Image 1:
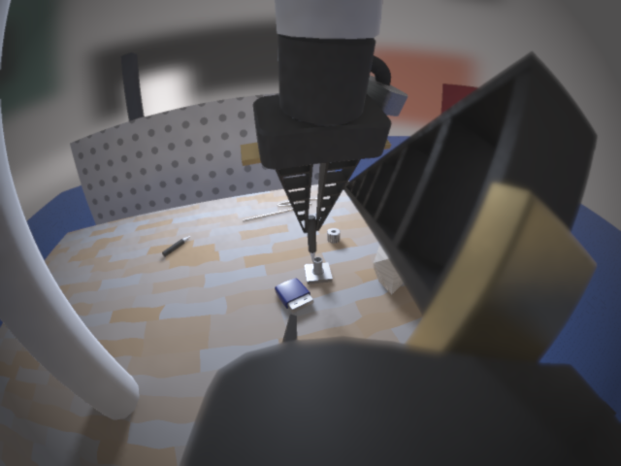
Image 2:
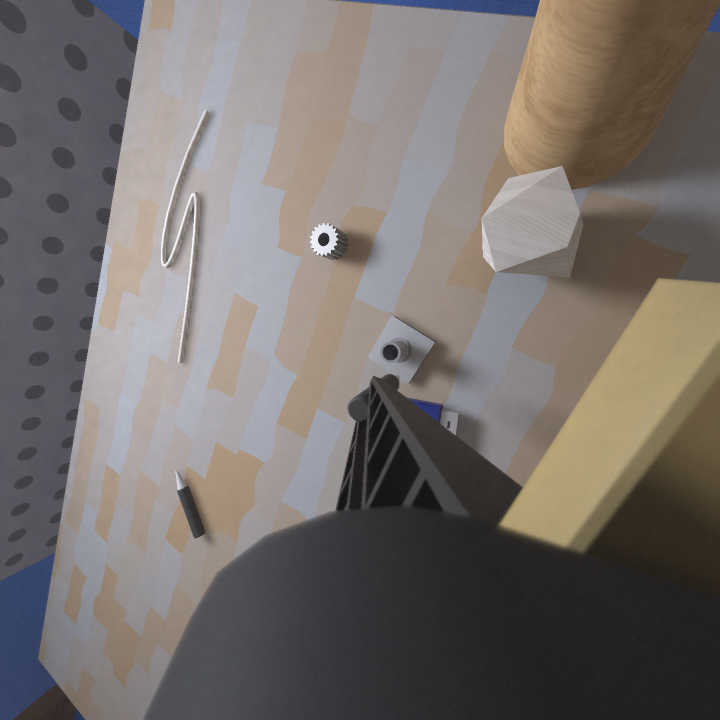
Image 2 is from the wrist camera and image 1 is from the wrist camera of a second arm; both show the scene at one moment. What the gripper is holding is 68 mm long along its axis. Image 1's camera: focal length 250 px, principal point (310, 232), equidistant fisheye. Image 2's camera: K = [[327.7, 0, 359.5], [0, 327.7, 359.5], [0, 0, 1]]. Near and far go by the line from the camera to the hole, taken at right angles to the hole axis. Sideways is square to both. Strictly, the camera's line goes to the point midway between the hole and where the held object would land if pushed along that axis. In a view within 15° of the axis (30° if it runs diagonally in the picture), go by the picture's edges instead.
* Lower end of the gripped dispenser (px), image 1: (313, 261)
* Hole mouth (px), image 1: (317, 259)
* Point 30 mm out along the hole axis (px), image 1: (317, 241)
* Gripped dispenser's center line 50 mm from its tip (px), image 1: (311, 230)
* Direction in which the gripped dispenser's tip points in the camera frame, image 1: [0.05, 0.81, 0.59]
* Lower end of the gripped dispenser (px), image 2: (398, 376)
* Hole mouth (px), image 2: (390, 352)
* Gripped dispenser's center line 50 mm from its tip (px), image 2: (372, 398)
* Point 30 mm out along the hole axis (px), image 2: (373, 356)
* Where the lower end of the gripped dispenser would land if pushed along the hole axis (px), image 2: (401, 374)
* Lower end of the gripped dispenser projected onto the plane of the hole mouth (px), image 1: (313, 266)
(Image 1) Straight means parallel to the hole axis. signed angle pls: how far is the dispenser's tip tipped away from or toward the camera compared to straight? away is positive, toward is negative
+4°
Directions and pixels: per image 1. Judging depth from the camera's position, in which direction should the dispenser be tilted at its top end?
Away from the camera's position
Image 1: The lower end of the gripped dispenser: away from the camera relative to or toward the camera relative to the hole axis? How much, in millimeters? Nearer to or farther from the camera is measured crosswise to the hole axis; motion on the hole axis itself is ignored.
Toward, 14.3 mm
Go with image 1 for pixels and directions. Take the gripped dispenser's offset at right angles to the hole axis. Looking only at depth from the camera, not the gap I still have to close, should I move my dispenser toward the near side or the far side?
Toward the far side.
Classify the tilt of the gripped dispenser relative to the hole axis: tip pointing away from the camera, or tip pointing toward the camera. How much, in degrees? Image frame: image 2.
Away, 1°
